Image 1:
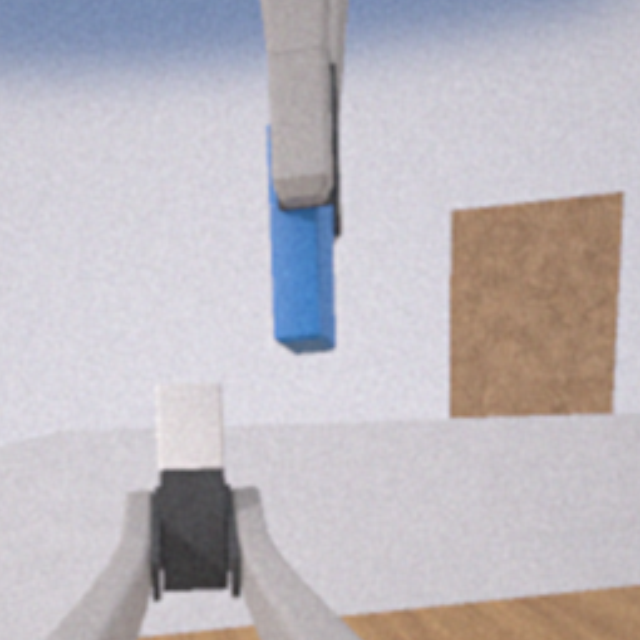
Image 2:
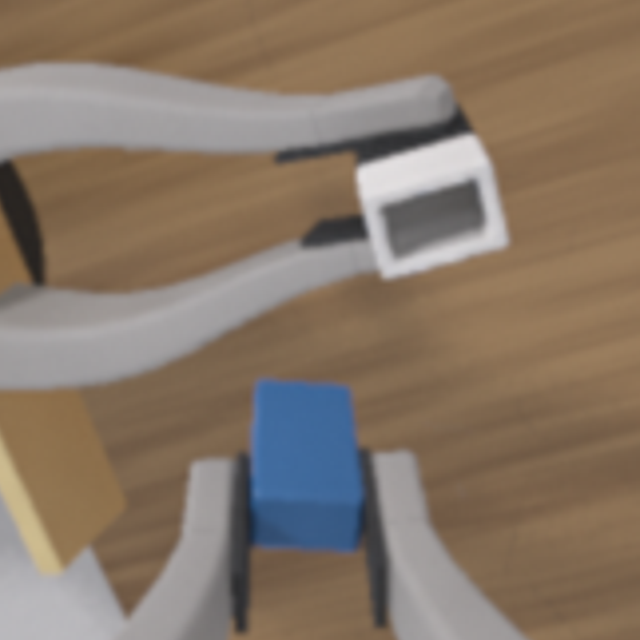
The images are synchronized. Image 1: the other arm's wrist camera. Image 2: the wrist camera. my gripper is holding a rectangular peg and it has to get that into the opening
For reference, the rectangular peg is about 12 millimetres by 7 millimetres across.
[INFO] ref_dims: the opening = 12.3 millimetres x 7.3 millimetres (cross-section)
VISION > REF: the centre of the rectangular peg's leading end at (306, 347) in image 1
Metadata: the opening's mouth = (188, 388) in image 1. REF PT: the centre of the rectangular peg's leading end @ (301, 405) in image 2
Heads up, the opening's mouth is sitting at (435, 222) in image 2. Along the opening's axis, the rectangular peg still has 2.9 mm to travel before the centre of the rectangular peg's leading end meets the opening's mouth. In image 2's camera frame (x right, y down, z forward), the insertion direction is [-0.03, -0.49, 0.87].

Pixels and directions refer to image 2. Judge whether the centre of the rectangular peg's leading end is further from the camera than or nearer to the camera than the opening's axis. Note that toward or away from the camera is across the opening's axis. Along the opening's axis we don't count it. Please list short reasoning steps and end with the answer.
Image 2: leading end at (301, 405), opening at (435, 222)
Image 1: leading end at (306, 347), opening at (188, 388)
Let g be the gap along the axis, d the offset away from image 2's camera, and s the offset to the right in image 2
s ≈ -19.1 mm
In image 2 it looks 16.4 mm out along the axis: 0.3 g + 0.93 d + 0.2 s = 16.4
In image 1 it looks 5.3 mm out along the axis: 0.99 g + 0.02 d - 0.11 s = 5.3
Solving: g = 2.8 mm, d = 20.8 mm
Answer: Further
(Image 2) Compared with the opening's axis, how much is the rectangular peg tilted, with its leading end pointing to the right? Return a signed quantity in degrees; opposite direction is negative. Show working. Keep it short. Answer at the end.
Leading end at (301, 405)
30 mm back along its center line: (306, 521)
If it were straight, that would be at (300, 523)
The difference has a component of 6.7 px to the right
At about 9.39 px/mm, that's 6.7 / 9.39 = 0.7 mm
Its rear end leans asin(0.7 / 30) = 1° that way, so its leading end points to the left
Answer: -1
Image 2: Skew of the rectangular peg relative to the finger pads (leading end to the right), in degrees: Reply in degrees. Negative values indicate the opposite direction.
0
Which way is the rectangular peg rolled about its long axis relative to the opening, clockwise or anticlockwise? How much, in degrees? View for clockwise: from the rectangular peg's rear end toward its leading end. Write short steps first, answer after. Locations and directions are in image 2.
Across its leading end, its midline runs from (259, 402) to (343, 408)
Matched to the opening, that would run from (261, 416) to (341, 394)
So it's rolled about 21° clockwise
Answer: Clockwise, 21°
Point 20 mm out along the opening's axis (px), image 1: (184, 270)
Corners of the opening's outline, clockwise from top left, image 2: (378, 207), (478, 178), (491, 236), (394, 264)
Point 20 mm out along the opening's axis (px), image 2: (452, 276)
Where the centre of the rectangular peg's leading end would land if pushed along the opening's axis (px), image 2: (301, 396)
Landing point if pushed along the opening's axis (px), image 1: (307, 367)
